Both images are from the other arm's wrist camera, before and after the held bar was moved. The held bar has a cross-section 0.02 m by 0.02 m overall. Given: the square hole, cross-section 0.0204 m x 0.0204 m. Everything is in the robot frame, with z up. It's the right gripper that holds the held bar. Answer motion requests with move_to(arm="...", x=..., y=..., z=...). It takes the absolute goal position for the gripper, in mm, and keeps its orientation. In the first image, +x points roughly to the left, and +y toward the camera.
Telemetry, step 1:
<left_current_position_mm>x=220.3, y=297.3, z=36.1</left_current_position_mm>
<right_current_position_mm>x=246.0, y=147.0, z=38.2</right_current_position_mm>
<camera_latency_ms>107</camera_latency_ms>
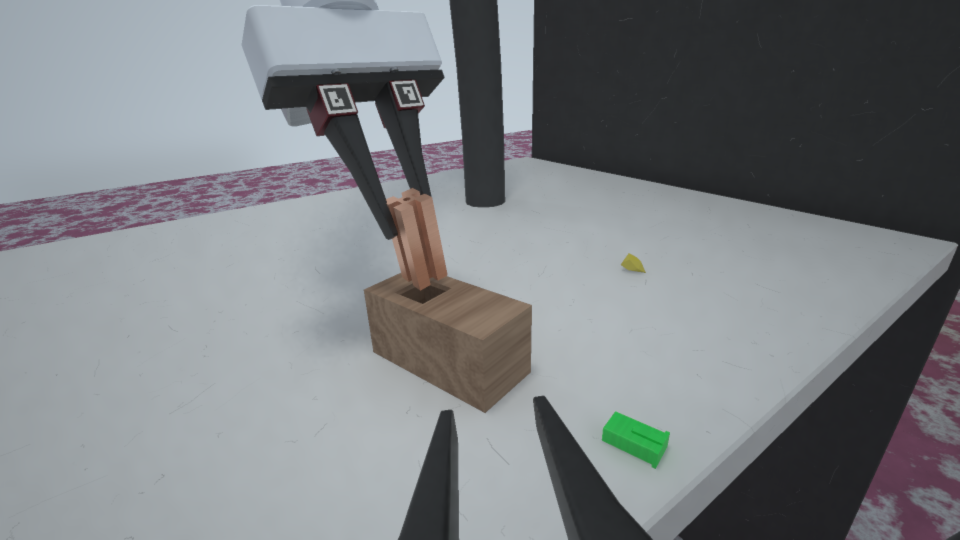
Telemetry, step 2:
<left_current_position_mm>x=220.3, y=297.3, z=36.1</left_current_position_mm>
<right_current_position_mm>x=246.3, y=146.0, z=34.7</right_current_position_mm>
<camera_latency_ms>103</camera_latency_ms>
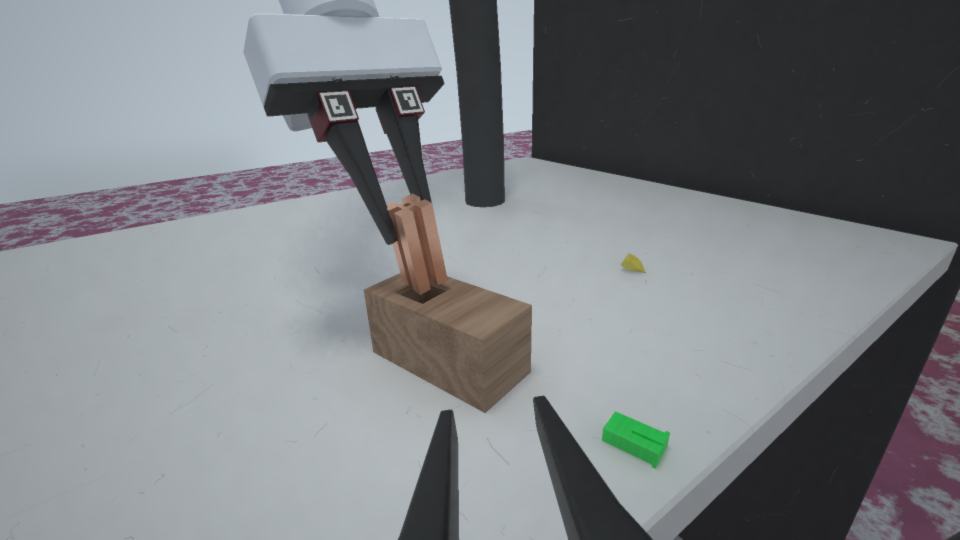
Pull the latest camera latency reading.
103 ms
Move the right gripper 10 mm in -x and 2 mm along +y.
move_to(arm="right", x=236.3, y=148.0, z=34.7)
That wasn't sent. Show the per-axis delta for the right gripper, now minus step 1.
x=0.3, y=-1.0, z=-3.5
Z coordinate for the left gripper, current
36.1
